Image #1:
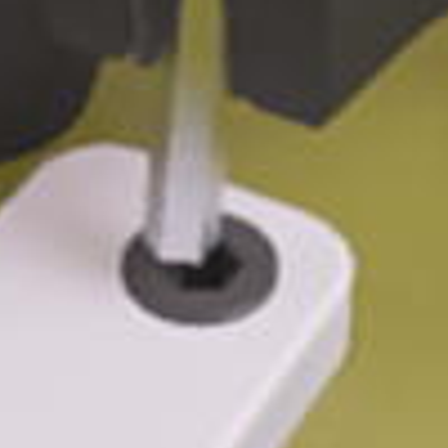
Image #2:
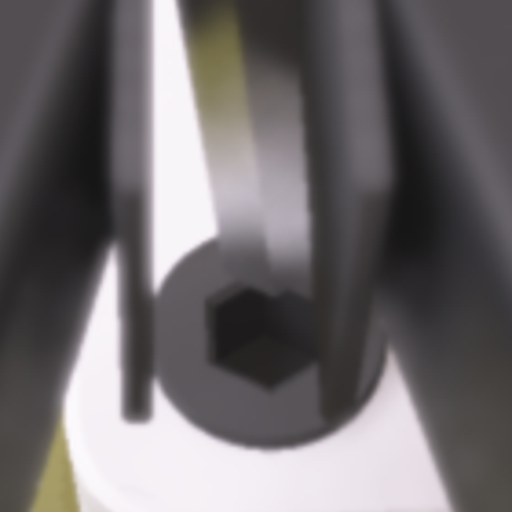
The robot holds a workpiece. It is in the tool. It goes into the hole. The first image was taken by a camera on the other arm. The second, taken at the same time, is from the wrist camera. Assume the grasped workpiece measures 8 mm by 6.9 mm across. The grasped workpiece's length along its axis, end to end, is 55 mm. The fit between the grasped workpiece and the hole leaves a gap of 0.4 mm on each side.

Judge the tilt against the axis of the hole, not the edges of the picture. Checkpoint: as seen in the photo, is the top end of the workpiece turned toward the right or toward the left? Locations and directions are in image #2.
left
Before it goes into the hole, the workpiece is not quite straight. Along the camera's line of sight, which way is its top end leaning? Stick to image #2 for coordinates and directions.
Toward the camera
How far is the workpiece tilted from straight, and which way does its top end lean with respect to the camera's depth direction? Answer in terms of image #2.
3 degrees, top end toward the camera
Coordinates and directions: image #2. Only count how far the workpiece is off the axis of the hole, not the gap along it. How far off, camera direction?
3.3 mm too far from the camera.
